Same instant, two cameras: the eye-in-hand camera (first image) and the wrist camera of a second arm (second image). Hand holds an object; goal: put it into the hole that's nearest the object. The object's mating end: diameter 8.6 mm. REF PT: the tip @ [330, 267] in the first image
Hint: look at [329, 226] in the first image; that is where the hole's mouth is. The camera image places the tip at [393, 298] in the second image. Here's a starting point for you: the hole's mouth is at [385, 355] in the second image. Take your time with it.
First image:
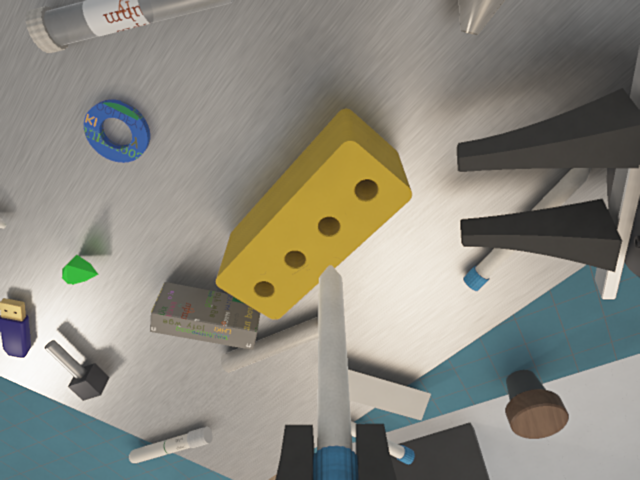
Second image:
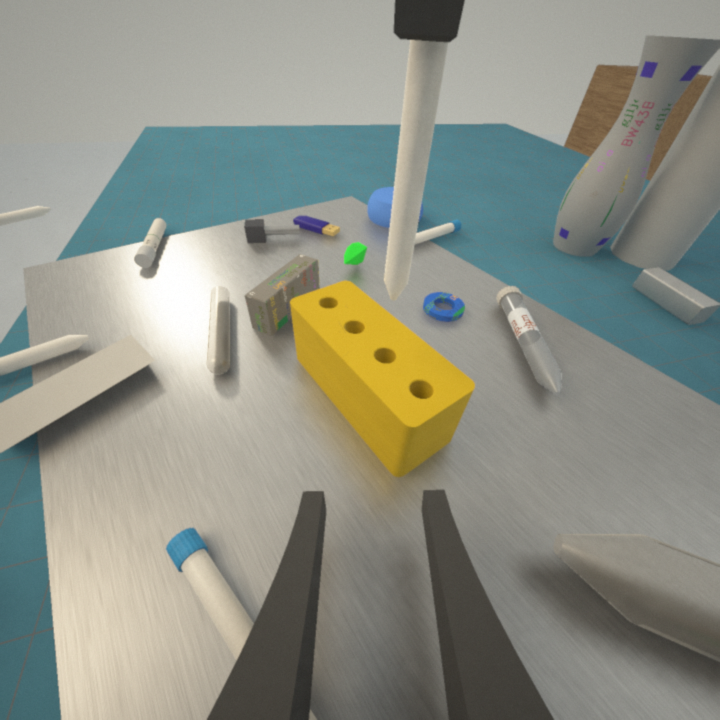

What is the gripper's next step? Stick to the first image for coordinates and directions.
It's lined up and straight, so push it straight in.
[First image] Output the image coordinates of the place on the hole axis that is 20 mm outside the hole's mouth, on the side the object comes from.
[329, 253]
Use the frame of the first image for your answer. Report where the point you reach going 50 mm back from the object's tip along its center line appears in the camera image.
[333, 372]
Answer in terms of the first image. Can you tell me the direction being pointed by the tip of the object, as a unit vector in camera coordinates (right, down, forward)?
[0.01, -0.55, 0.83]
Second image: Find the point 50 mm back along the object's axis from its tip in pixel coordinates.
[415, 143]
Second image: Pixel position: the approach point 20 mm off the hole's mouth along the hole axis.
[390, 318]
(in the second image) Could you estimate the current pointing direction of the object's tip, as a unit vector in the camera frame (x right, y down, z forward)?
[-0.04, 0.70, 0.71]
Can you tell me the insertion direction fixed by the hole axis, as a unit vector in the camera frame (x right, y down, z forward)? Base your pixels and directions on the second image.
[-0.04, 0.70, 0.71]
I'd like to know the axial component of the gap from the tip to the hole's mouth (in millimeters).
29.8 mm
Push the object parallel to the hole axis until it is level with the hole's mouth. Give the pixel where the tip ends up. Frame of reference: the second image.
[385, 355]
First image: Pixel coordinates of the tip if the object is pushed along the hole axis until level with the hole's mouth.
[329, 226]
